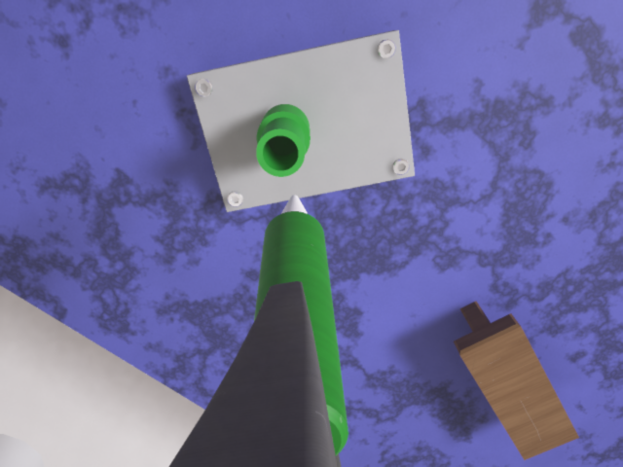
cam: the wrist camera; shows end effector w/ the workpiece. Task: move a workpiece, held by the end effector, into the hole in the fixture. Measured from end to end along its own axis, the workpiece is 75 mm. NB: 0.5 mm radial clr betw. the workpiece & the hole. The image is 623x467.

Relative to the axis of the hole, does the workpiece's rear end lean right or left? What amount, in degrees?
Right, 1°
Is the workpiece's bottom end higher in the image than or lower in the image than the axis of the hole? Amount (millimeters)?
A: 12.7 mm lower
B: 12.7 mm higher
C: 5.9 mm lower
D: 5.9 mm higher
C
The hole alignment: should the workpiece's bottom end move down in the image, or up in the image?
Up
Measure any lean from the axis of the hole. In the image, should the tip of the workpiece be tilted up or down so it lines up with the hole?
down
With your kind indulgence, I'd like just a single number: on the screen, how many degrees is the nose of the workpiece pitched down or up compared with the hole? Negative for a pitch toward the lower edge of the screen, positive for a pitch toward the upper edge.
+5°
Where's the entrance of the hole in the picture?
(280, 153)
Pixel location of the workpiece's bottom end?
(294, 198)
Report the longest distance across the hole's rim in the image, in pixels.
36 px
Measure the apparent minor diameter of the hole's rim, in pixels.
35 px
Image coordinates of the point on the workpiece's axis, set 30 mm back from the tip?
(294, 256)
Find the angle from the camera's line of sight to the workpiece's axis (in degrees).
24°
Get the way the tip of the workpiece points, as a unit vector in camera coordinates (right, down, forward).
[-0.03, -0.48, 0.88]
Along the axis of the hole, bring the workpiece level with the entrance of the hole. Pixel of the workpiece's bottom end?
(296, 171)
